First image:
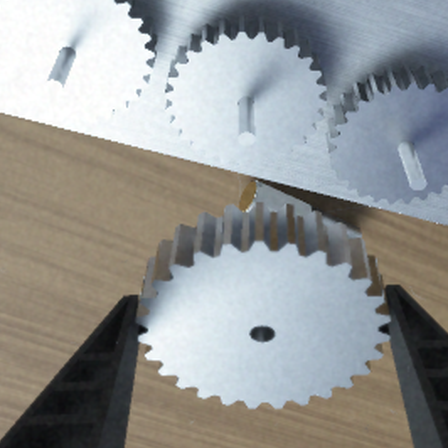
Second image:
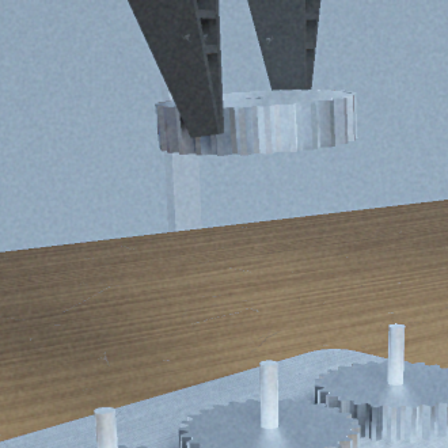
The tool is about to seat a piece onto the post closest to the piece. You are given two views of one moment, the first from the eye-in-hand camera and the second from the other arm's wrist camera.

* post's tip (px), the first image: [246, 139]
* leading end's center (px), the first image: [262, 292]
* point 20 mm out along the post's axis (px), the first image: [247, 184]
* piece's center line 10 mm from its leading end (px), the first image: [262, 330]
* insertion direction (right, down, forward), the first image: [-0.01, -0.56, 0.83]
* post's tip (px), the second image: [268, 363]
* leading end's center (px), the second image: [258, 142]
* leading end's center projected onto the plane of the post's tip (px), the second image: [262, 359]
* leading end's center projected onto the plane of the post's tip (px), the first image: [256, 130]
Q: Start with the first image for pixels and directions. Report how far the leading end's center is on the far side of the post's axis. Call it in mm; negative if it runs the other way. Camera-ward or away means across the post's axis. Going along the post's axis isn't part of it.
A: -3
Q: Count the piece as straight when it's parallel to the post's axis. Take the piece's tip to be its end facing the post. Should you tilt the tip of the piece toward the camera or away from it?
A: toward
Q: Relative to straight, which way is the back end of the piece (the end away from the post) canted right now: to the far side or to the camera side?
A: Camera side
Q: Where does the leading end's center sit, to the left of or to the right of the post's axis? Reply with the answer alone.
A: right
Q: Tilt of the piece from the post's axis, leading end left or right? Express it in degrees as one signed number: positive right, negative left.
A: 2
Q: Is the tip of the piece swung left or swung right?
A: It's swung right.
